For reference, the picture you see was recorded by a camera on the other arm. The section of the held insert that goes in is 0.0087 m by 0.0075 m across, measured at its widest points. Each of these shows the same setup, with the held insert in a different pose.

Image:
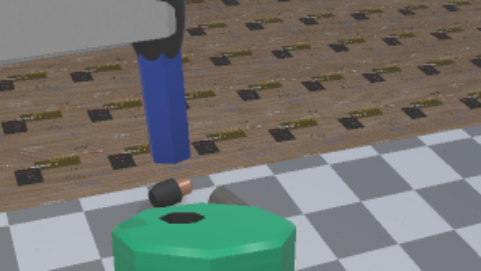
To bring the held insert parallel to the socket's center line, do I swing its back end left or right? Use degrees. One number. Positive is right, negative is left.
+4.0
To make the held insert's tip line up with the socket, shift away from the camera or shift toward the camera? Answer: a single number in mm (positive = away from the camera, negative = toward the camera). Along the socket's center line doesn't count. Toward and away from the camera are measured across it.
+0.1
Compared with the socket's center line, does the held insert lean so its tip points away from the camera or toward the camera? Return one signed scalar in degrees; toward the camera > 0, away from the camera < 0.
-13.3
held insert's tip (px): (170, 156)
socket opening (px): (182, 217)
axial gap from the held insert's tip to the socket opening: 12.8 mm

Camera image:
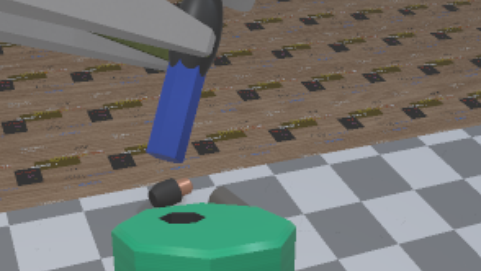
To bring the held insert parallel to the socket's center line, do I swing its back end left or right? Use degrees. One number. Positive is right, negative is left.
-16.6
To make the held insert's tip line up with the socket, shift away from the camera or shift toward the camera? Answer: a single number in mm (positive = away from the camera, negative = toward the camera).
-13.1
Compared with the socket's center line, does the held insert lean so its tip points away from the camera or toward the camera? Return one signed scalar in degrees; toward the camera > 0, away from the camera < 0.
+18.4
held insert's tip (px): (164, 158)
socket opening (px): (182, 217)
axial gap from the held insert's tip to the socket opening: 10.5 mm

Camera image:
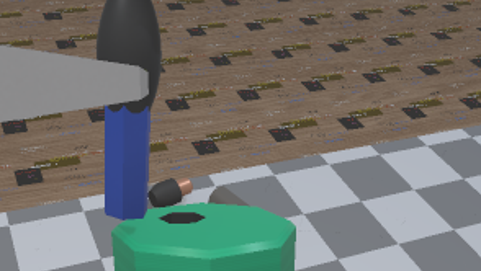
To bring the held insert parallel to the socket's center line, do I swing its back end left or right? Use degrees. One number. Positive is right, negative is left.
-5.0
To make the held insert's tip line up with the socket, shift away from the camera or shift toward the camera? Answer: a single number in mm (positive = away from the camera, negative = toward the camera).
+7.3
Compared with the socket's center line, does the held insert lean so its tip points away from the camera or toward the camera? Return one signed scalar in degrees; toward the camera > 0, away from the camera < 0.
-4.3
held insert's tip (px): (126, 213)
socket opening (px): (182, 217)
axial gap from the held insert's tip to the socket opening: 3.2 mm

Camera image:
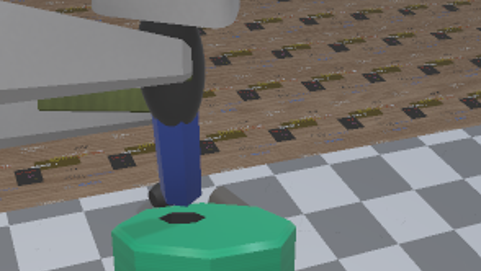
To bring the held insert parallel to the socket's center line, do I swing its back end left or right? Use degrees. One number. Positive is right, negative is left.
+1.8
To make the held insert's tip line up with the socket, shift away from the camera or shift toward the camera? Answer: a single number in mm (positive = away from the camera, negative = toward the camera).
+2.0
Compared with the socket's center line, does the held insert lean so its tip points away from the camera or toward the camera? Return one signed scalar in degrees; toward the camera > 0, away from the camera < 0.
-31.8
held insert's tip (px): (181, 193)
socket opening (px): (182, 217)
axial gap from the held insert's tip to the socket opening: 5.7 mm

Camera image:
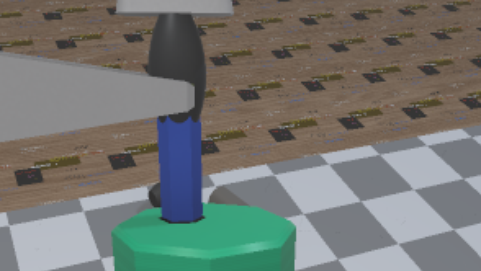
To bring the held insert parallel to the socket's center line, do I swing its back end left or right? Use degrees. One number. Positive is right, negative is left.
0.0
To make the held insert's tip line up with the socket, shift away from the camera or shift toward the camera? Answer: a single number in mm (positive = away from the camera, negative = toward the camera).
0.0
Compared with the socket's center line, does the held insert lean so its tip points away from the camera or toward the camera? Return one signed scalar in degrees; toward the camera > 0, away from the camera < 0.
0.0
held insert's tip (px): (182, 217)
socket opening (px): (182, 217)
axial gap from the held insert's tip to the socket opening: 0.2 mm

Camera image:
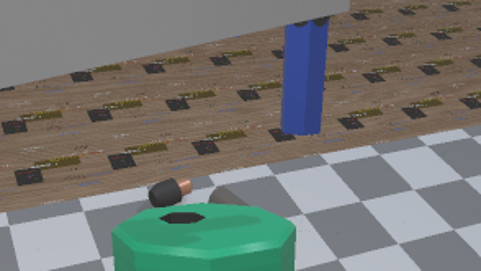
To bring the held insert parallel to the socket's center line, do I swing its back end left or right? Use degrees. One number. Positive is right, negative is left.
-0.5
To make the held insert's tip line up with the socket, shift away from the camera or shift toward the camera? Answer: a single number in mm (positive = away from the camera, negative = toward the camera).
-3.0
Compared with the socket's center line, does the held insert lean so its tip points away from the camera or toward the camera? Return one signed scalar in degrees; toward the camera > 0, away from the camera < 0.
-4.1
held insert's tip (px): (300, 131)
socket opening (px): (182, 217)
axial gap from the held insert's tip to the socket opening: 17.5 mm

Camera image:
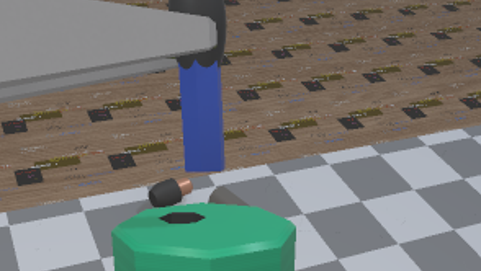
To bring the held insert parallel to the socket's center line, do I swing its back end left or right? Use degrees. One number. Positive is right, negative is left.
+1.9
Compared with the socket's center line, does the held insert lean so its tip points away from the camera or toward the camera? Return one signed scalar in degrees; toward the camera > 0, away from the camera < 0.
+7.6
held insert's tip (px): (205, 171)
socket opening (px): (182, 217)
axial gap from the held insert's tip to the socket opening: 9.9 mm

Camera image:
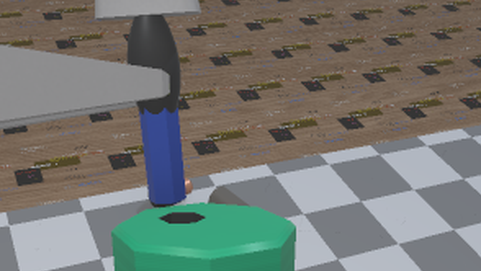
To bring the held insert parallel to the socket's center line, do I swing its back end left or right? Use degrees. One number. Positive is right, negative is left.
+3.4
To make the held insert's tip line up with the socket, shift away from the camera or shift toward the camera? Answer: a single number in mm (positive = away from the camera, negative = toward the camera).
-13.1
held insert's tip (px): (167, 200)
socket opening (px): (182, 217)
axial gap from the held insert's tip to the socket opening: 0.8 mm
